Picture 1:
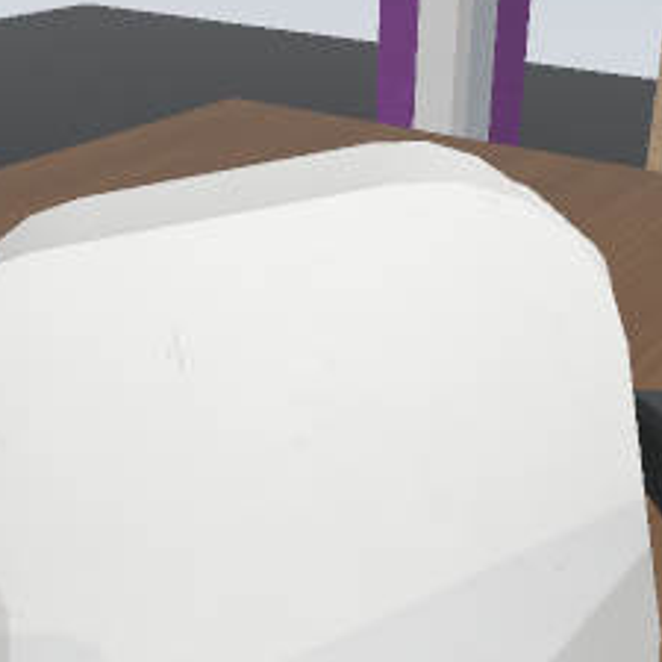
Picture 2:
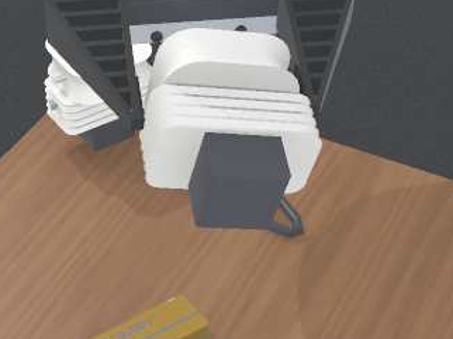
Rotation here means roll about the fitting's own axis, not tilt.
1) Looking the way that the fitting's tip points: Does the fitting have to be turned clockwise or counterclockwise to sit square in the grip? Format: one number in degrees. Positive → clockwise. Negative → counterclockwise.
11.0
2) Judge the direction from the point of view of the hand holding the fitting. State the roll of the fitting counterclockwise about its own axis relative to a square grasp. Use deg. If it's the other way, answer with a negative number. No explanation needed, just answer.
11.0
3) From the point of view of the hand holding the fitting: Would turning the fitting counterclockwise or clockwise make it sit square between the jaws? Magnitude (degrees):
Clockwise, 11.0 degrees
